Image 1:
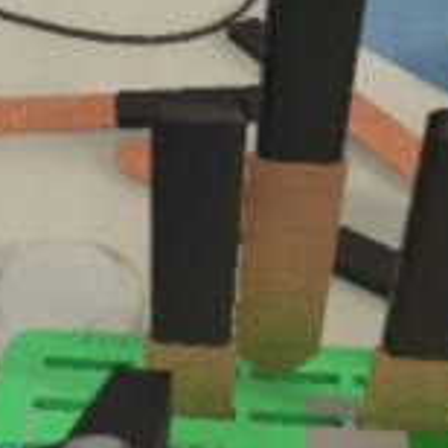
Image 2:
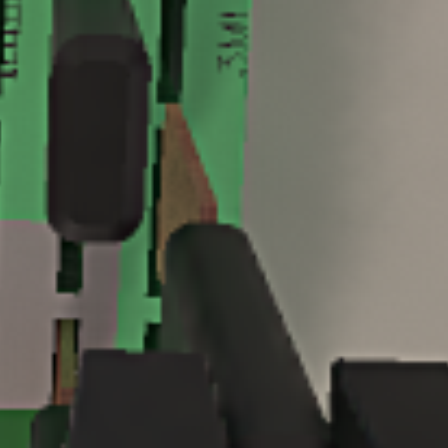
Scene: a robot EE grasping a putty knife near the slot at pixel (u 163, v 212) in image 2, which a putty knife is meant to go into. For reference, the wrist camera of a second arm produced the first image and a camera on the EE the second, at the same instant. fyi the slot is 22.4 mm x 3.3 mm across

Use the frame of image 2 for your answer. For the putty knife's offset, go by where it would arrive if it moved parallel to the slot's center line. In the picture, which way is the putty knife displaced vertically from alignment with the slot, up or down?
Up
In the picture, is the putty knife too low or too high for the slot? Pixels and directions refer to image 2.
It's too high in the picture.
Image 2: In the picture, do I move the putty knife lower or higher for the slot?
Move it lower in the picture.
